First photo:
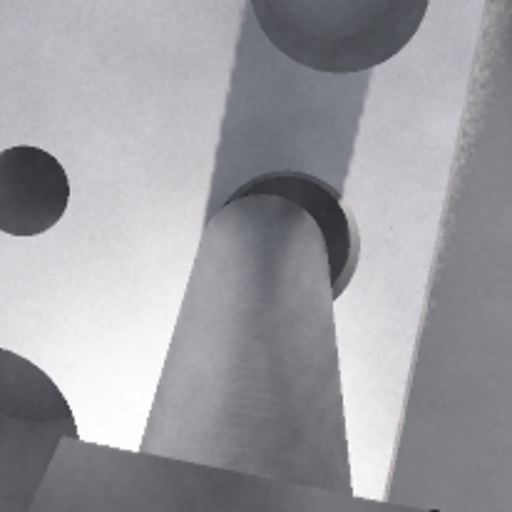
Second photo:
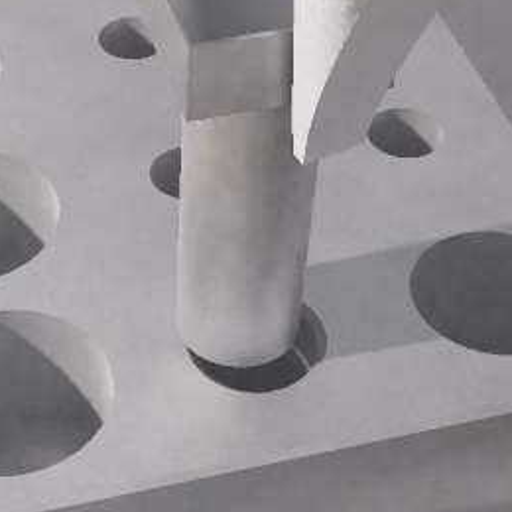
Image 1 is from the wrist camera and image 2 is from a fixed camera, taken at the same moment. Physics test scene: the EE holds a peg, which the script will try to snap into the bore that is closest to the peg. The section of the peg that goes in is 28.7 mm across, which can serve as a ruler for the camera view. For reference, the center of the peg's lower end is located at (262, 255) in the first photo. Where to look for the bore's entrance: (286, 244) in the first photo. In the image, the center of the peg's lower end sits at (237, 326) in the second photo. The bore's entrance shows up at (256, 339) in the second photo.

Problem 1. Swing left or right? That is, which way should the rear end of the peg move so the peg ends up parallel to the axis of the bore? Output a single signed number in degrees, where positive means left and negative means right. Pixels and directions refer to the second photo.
+1.0
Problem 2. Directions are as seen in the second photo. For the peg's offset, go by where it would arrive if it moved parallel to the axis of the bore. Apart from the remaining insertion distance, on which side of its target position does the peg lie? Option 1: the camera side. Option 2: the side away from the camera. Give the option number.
2
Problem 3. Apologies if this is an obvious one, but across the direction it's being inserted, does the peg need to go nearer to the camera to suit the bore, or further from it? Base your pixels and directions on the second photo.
nearer
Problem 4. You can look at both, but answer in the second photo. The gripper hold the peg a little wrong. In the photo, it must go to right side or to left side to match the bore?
Right side
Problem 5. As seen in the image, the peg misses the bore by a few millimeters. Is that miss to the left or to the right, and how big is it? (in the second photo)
To the left, 4.6 mm
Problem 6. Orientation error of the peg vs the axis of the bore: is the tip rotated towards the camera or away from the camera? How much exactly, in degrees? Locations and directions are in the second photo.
0.4 degrees towards
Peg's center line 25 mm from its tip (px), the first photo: (256, 323)
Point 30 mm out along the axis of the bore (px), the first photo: (284, 329)
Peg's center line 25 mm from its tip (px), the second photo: (242, 251)
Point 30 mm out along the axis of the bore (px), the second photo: (261, 248)
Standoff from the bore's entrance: 0.4 mm
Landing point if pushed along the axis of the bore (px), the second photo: (237, 327)
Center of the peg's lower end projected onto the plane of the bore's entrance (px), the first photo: (262, 254)
